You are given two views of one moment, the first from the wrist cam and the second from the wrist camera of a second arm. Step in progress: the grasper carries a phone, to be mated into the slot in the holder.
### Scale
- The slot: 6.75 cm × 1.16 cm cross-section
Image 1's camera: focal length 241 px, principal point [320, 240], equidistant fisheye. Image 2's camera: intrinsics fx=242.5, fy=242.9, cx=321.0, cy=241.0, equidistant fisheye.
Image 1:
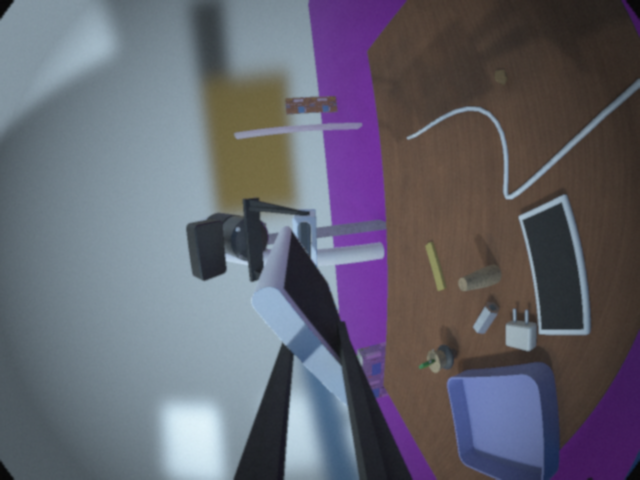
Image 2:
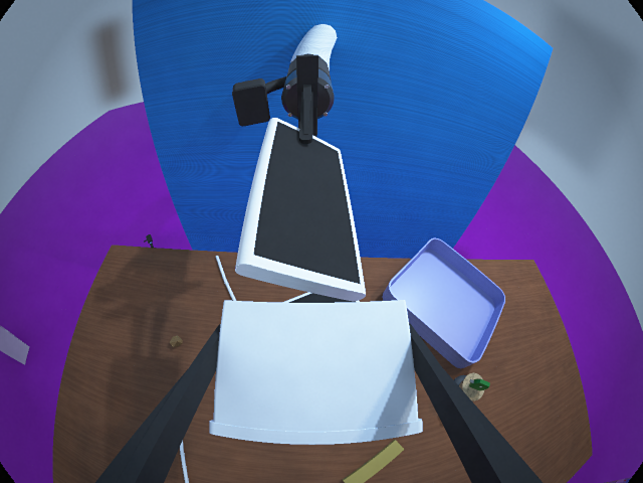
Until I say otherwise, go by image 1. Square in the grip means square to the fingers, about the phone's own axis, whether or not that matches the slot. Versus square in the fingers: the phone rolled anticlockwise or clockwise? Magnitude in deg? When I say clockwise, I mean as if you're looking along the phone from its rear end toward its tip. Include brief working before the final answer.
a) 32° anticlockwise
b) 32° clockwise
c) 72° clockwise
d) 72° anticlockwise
Across its tip, its midline runs from [299, 262] to [309, 256]
Square in the fingers, that would run from [298, 259] to [310, 259]
So it's rolled about 32° anticlockwise
Answer: a
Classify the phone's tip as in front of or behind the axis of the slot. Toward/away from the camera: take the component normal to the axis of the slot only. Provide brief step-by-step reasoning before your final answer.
Image 1: tip at [304, 259], slot at [305, 258]
Image 2: tip at [307, 286], slot at [314, 310]
Let g be the gap along the axis, d the offset away from image 1's camera, and s the offset to the right in image 1
s ≈ -0.4 mm
In image 1 it looks 0.4 mm out along the axis: 0.31 g + 0.95 d = 0.4
In image 2 it looks 10.8 mm out along the axis: 0.96 g + 0.03 d - 0.29 s = 10.8
Solving: g = 11.2 mm, d = -3.2 mm
Answer: In front
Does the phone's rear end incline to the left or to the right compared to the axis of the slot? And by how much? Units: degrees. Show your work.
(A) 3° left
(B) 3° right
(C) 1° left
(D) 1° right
Tip at [304, 259]
50 mm back along its center line: [307, 280]
If it were straight, that would be at [302, 282]
The difference has a component of 4.3 px to the right
At about 1.52 px/mm, that's 4.3 / 1.52 = 2.8 mm
Its rear end leans asin(2.8 / 50) = 3° that way, so its tip points to the left
Answer: B
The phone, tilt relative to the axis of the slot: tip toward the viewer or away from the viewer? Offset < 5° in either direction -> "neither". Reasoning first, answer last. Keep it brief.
Tip at [304, 259]
50 mm back along its center line: [307, 280]
If it were straight, that would be at [302, 282]
The difference has a component of 2.8 px toward the viewer
At about 1.39 px/mm, that's 2.8 / 1.39 = 2.0 mm
Its rear end leans asin(2.0 / 50) = 2° that way, so its tip points away from the viewer
Answer: neither
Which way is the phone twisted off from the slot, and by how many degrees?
Counterclockwise, 31°
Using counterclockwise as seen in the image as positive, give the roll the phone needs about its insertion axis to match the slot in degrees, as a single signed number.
-31
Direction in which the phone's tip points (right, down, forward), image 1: [-0.09, -0.20, 0.98]
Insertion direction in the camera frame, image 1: [-0.03, -0.23, 0.97]
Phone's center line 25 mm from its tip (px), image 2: [306, 241]
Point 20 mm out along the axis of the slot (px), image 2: [314, 269]
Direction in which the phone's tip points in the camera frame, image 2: [0.05, 0.80, -0.60]
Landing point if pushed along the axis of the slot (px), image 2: [307, 310]
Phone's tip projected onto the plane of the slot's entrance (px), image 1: [305, 255]
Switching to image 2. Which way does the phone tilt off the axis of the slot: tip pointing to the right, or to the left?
Right
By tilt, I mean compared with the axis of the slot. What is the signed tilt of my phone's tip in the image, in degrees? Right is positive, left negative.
2°
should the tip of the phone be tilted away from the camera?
yes
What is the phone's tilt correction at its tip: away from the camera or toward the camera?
The tip needs 4° away from the camera.
